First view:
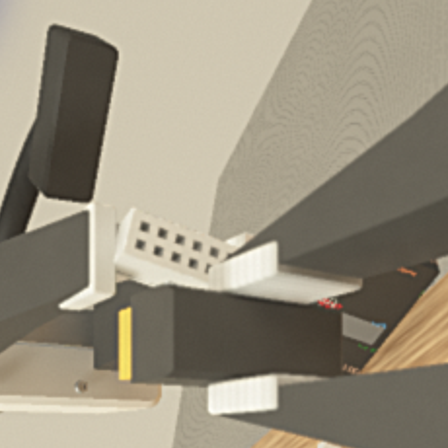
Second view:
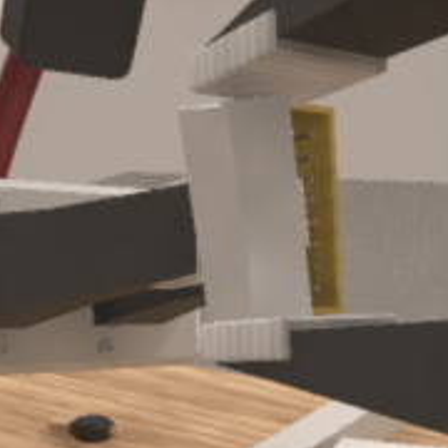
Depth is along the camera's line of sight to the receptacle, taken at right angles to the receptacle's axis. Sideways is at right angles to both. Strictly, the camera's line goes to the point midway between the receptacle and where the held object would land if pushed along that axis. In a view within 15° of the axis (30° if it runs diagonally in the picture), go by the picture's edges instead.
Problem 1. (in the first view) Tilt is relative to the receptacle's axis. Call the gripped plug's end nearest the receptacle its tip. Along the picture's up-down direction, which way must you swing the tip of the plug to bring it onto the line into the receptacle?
Downward

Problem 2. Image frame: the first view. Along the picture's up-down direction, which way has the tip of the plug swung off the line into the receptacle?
Upward

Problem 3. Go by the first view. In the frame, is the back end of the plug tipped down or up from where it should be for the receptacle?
down

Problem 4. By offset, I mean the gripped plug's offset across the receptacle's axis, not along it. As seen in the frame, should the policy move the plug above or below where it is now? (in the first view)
Below

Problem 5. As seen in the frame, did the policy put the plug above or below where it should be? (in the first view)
Above

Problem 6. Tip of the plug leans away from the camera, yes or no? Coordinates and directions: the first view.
No

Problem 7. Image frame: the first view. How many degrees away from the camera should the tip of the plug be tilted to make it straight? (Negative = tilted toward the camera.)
11°

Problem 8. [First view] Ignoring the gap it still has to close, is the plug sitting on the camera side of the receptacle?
No

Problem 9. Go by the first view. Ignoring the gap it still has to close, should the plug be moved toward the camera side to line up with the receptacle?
Yes

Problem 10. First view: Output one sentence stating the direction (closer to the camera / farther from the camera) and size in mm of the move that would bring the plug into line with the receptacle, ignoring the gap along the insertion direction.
Move it 11 mm closer to the camera.
